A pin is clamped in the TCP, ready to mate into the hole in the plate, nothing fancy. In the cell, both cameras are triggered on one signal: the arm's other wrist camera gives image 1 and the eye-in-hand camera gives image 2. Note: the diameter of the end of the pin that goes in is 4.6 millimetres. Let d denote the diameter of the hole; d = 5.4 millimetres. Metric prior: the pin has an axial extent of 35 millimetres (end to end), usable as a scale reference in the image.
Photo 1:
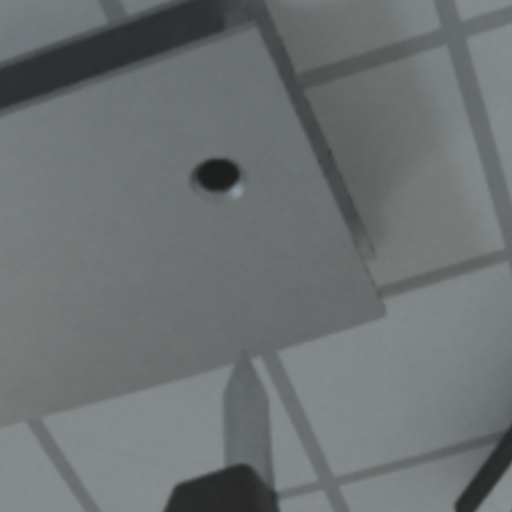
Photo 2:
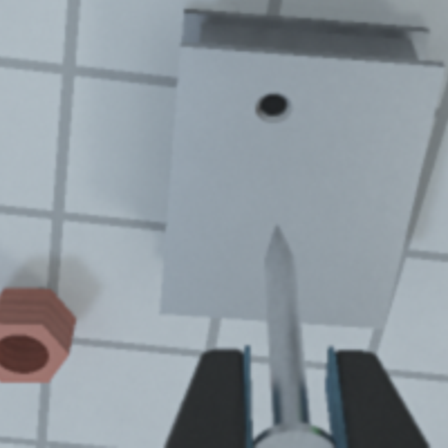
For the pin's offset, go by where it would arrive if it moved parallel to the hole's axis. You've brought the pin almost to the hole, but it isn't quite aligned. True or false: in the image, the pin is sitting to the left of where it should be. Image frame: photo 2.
True
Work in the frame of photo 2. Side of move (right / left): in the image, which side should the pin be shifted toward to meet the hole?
Right
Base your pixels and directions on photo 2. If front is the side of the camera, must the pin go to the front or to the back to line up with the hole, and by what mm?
To the back, 2.5 mm.
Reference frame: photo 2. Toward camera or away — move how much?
2.5 mm away from the camera.
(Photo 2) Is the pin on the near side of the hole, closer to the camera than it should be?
Yes
